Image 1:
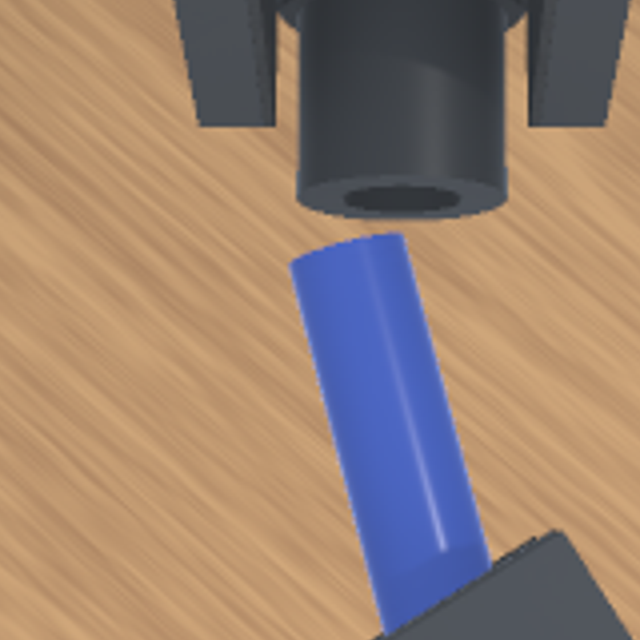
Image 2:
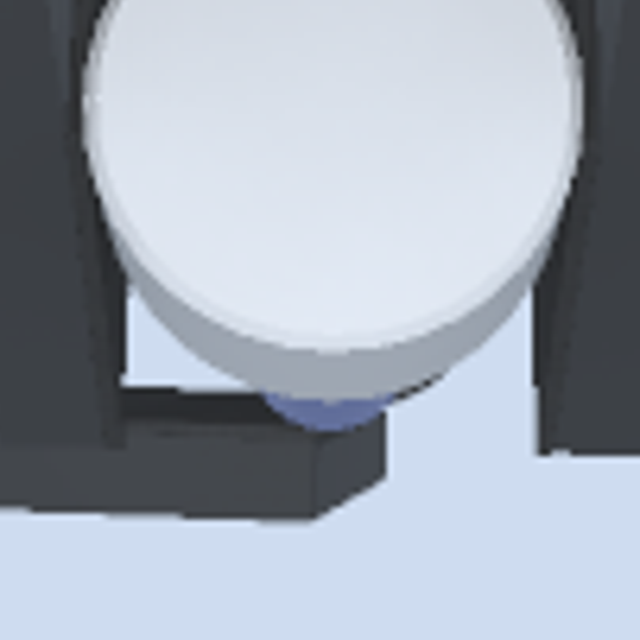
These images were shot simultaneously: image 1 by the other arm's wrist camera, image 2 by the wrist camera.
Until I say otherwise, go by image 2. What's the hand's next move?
Tilt the gripped part's back end 3° to the left and 15° toward the bottom of the picture, pivoting on its tip. Shift the gripped part 0.0038 m toward the top of the picture. Then push it straight in.
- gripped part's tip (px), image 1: [346, 250]
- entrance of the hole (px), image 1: [402, 199]
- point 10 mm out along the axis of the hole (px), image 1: [402, 343]
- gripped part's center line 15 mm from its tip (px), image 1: [402, 463]
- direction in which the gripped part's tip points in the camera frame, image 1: [-0.26, -0.95, 0.17]
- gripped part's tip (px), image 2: [329, 351]
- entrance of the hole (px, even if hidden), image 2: [335, 273]
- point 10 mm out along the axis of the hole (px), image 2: [326, 286]
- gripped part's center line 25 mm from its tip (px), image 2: [331, 257]
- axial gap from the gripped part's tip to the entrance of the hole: 0.0036 m
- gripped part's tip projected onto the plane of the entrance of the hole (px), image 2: [332, 345]
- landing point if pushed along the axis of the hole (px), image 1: [346, 199]
